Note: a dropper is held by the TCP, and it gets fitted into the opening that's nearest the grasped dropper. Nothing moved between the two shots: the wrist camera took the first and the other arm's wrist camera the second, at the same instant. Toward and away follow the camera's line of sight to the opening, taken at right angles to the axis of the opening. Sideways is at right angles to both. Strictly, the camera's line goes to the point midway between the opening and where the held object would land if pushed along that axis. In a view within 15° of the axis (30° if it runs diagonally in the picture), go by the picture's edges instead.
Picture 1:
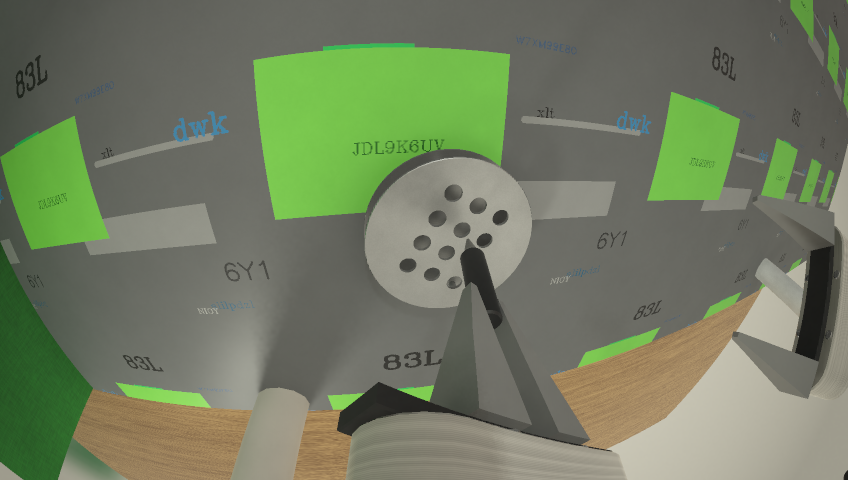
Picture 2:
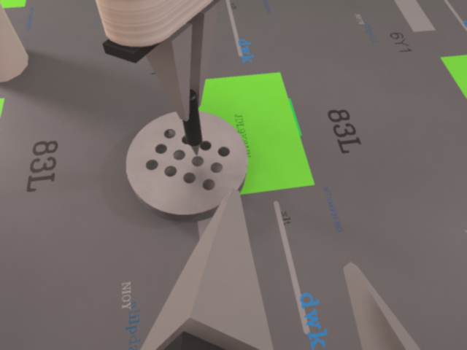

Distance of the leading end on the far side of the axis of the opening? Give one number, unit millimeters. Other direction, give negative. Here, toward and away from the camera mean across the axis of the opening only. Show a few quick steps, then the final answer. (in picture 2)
Picture 2: leading end at (196, 154), opening at (197, 161)
Picture 1: leading end at (468, 240), opening at (462, 230)
Let g be the gap along the axis, d the offset away from picture 2's camera, and s the offset to the right in picture 2
s ≈ -0.2 mm
In picture 2 it looks 5.7 mm out along the axis: 0.52 g + 0.86 d = 5.7
In picture 1 it looks 6.6 mm out along the axis: 0.55 g - 0.42 d - 0.72 s = 6.6
Solving: g = 11.5 mm, d = -0.3 mm
=> -0.3

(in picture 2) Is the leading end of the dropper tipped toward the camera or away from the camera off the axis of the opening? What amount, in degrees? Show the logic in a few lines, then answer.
If it were straight, the dropper would be seen about 32° from end-on
It's seen about 41° from end-on
Its rear end leans 41 - 32 = 9° away from the camera, so its leading end points toward the camera
=> Toward, 9°
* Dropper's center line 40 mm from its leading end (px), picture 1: (478, 284)
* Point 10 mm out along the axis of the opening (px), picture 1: (466, 238)
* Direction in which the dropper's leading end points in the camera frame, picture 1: [-0.02, -0.53, 0.85]
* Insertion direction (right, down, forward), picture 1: [-0.18, -0.51, 0.84]
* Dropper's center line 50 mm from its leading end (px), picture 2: (189, 110)
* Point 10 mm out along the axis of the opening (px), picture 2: (197, 155)
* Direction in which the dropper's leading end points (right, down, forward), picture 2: [0.02, 0.60, 0.80]
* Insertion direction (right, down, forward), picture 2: [-0.03, 0.48, 0.88]
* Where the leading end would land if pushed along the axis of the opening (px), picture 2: (197, 161)
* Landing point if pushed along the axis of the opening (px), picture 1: (462, 230)
